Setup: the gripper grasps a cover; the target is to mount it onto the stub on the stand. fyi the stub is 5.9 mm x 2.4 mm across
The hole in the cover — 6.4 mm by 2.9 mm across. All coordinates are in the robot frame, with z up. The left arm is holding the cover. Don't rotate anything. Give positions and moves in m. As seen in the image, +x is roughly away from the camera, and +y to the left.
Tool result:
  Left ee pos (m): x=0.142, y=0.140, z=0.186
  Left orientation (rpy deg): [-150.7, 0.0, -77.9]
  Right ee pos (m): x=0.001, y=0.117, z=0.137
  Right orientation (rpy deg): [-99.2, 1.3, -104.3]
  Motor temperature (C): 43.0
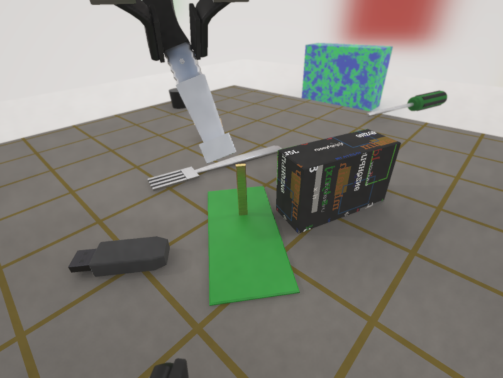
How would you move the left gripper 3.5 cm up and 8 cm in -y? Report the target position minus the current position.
x=0.000, y=-0.080, z=0.035
